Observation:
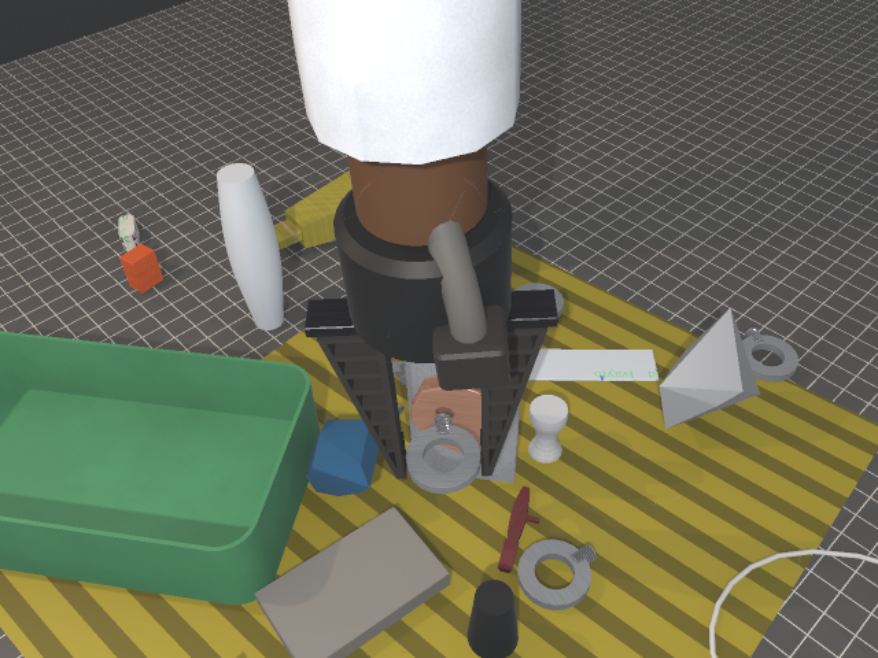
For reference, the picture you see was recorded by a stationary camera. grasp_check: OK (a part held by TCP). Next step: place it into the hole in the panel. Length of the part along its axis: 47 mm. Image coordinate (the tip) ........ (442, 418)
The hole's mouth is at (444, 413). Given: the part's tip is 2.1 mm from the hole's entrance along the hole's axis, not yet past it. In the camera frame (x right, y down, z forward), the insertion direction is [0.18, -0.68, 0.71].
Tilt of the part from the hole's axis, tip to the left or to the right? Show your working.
Tip at (442, 418)
30 mm back along its center line: (443, 463)
If it were straight, that would be at (433, 460)
The difference has a component of 10.8 px to the right
At about 1.86 px/mm, that's 10.8 / 1.86 = 5.8 mm
Its back end leans asin(5.8 / 30) = 11° that way, so its tip points to the left
Answer: Left
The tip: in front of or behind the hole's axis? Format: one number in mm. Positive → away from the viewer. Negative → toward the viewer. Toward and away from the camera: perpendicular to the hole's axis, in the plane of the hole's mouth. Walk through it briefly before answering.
Tip at (442, 418), hole at (444, 413)
Gap along the axis ≈ 2.1 mm
Pushed straight in, it lands at (443, 415)
Its miss has a component of 1.9 px away from the viewer
Scale that way ≈ 1.13 px/mm
Offset = 1.9 / 1.13 = 1.7 mm
Answer: 1.7
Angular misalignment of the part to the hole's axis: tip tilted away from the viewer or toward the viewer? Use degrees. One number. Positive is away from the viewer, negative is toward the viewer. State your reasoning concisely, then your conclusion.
If it were straight, the part would be seen about 51° from end-on
It's seen about 54° from end-on
Its back end leans 54 - 51 = 3° away from the viewer, so its tip points toward the viewer
Answer: -3
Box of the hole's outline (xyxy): [435, 407, 454, 420]
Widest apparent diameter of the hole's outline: 20 px
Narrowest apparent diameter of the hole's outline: 12 px
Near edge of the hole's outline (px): (446, 407)
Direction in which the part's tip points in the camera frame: [-0.01, -0.74, 0.67]
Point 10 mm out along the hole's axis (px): (441, 427)
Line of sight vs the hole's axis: 51°
